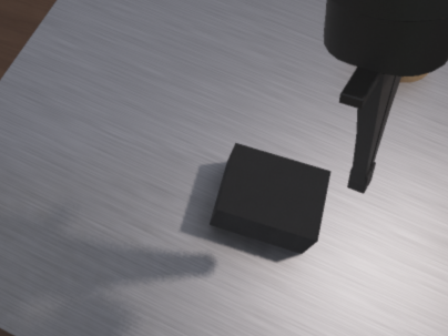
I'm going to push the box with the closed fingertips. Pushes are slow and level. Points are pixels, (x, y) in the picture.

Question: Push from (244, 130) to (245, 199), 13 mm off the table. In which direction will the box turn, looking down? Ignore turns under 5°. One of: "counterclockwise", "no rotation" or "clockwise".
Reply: counterclockwise
